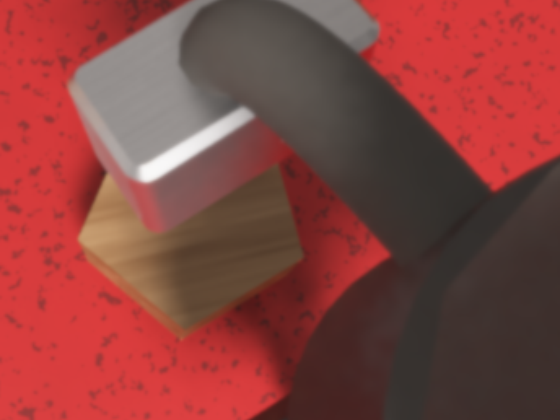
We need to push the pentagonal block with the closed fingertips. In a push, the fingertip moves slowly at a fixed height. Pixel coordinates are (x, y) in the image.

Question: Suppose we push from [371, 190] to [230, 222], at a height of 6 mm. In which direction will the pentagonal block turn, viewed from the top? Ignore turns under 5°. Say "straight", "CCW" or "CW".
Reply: straight
